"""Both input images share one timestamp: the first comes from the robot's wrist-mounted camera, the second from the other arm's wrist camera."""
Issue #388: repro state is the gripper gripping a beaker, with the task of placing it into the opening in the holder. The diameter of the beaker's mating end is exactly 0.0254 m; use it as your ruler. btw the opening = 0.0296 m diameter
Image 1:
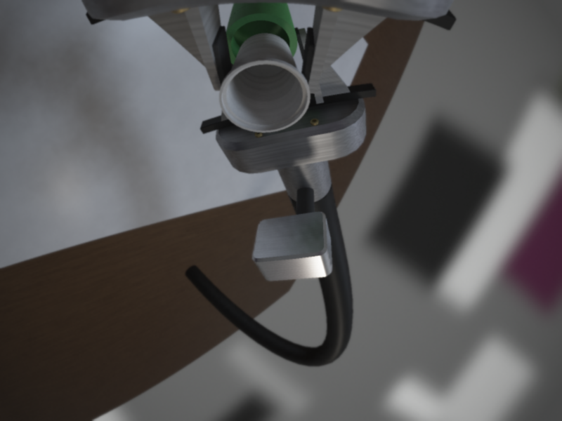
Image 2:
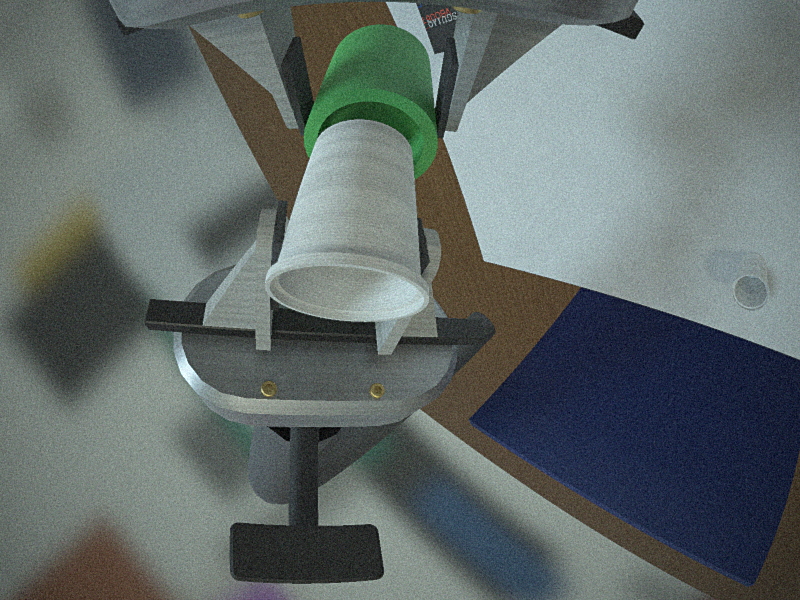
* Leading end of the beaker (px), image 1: [264, 56]
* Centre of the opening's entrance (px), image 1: [260, 45]
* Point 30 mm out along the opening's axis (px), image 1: [260, 78]
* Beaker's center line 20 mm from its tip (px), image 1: [264, 75]
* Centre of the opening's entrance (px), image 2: [370, 145]
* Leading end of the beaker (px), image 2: [362, 156]
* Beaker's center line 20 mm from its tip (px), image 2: [354, 220]
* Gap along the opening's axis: 8 mm
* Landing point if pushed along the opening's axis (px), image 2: [365, 137]
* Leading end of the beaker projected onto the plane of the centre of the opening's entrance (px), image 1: [264, 48]
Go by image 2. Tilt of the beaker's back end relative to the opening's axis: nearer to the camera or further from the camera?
Further
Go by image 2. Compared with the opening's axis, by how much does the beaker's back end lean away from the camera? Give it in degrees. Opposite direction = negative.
+6.0
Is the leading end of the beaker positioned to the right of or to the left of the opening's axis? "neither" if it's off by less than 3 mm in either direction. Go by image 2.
neither
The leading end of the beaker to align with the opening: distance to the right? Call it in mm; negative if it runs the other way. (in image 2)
+1
